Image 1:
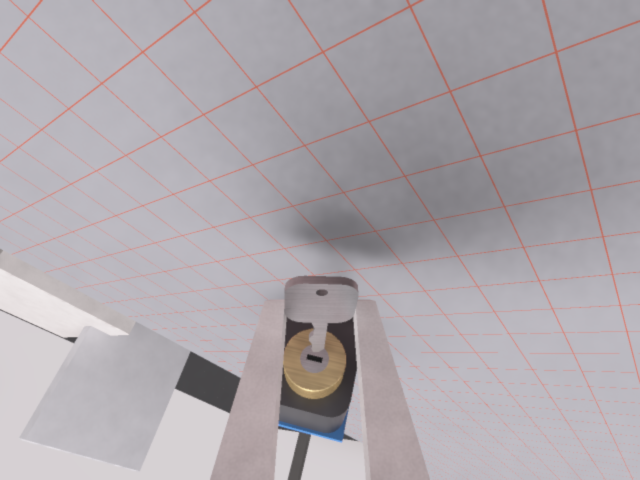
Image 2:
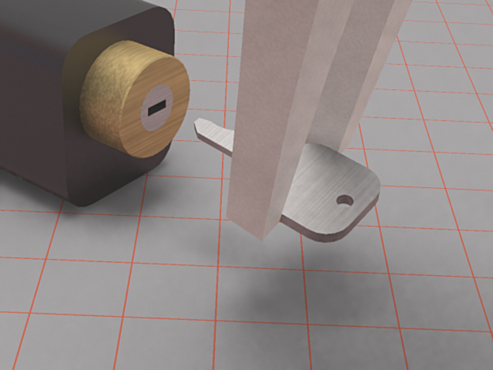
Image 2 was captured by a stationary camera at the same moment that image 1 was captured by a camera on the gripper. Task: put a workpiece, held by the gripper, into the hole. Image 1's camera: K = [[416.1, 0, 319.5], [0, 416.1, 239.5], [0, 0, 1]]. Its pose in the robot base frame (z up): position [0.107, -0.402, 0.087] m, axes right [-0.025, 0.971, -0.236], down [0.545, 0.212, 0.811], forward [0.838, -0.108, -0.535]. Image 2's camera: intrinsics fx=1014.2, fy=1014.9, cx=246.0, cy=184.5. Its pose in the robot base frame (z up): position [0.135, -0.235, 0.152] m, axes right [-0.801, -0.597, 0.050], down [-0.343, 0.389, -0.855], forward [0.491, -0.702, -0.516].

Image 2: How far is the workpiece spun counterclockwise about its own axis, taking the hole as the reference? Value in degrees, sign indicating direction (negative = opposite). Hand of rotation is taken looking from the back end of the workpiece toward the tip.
14

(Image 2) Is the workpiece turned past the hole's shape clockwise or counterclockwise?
counterclockwise

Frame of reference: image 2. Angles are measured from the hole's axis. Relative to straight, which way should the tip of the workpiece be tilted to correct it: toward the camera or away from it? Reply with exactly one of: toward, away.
away

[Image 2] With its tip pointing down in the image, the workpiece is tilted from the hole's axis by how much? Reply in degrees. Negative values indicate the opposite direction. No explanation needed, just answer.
-6

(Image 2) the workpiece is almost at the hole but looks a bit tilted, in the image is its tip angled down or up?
its tip is angled up.

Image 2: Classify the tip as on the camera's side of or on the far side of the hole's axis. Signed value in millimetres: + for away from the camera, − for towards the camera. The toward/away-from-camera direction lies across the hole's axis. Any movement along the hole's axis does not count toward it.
-1
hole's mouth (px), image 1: (314, 358)
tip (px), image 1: (315, 349)
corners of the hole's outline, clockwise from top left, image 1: (307, 353), (323, 357), (321, 363), (306, 359)
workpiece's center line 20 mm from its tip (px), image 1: (317, 325)
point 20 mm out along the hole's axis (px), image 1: (315, 343)
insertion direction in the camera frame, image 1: [-0.03, 0.54, 0.84]
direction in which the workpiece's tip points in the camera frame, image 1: [-0.06, 0.65, 0.76]
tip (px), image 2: (196, 122)
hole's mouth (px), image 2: (156, 107)
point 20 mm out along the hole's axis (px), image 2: (217, 132)
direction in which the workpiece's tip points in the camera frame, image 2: [-0.79, -0.45, 0.42]
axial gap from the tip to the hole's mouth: 14 mm
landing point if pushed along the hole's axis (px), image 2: (156, 106)
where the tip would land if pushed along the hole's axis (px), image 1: (314, 359)
